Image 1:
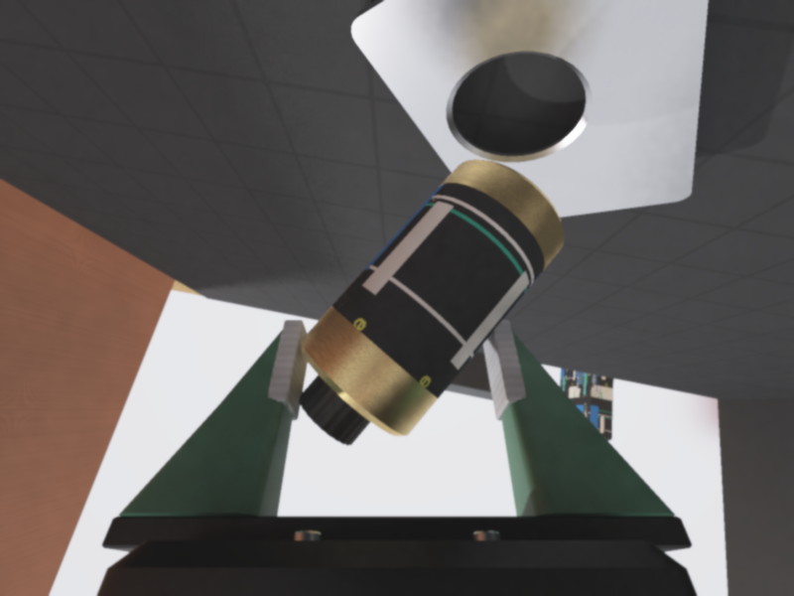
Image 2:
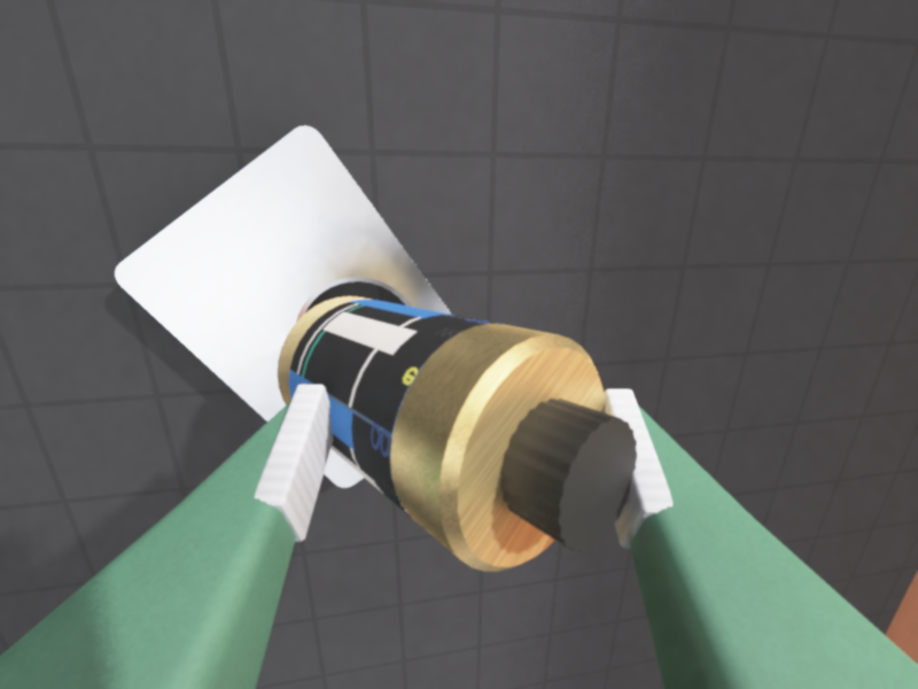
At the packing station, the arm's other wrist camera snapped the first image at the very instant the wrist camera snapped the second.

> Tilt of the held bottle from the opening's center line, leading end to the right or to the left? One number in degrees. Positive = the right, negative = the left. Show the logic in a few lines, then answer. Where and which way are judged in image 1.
Leading end at x=508, y=207
50 mm back along its center line: x=415, y=315
If it were straight, that would be at x=490, y=348
The difference has a component of 79.3 px to the left
At about 3.15 px/mm, that's 79.3 / 3.15 = 25.2 mm
Its rear end leans asin(25.2 / 50) = 30° that way, so its leading end points to the right
Final answer: 30

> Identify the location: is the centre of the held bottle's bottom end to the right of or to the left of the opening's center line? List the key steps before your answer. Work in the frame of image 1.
Leading end at x=508, y=207, opening at x=514, y=116
Gap along the axis ≈ 35.9 mm
Pushed straight in, it lands at x=518, y=124
Its miss has a component of 5.1 px to the right
Scale that way ≈ 2.8 px/mm
Offset = 5.1 / 2.8 = 1.8 mm
Final answer: right

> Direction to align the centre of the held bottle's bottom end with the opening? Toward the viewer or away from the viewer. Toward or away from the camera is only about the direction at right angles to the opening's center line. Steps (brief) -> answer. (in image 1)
Image 1: leading end at x=508, y=207, opening at x=514, y=116
Image 2: leading end at x=346, y=364, opening at x=359, y=338
Let g be the gap along the axis, d the offset away from image 1's camera, and s the offset to the right in image 1
s ≈ 1.8 mm
In image 1 it looks 28.4 mm out along the axis: 0.71 g + 0.7 d - 0.01 s = 28.4
In image 2 it looks 9.1 mm out along the axis: 0.33 g - 0.87 d + 0.35 s = 9.1
Solving: g = 36.1 mm, d = 4.0 mm
Final answer: toward
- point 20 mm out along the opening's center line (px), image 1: x=508, y=161
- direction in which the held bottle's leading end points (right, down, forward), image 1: [0.65, -0.75, 0.12]
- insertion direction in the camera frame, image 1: [0.20, -0.94, 0.29]
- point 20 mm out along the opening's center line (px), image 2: x=357, y=356
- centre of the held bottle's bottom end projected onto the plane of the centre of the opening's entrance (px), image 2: x=352, y=330

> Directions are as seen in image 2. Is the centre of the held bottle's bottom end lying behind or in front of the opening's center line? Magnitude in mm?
2.9 mm in front

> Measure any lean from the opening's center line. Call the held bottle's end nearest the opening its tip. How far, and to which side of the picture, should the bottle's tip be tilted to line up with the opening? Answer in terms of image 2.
28° to the right
